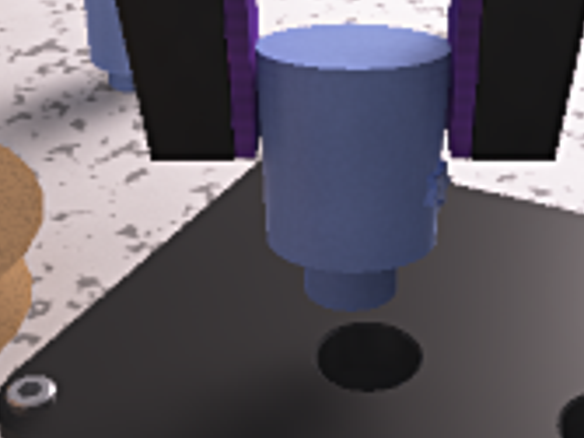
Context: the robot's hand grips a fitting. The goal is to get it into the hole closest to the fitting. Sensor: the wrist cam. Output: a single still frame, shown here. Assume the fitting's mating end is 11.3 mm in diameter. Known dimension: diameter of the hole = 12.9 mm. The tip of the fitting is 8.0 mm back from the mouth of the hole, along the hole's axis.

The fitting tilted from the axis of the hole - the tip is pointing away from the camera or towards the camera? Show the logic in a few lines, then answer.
If it were straight, the fitting would be seen about 55° from end-on
It's seen about 64° from end-on
Its tail end leans 64 - 55 = 9° away from the camera, so its tip points towards the camera
=> Towards
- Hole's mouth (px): (367, 355)
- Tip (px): (350, 290)
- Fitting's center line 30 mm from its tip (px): (353, 48)
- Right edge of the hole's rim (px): (419, 355)
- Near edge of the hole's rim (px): (367, 389)
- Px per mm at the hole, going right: 8.0
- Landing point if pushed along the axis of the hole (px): (350, 342)
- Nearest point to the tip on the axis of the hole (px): (368, 303)
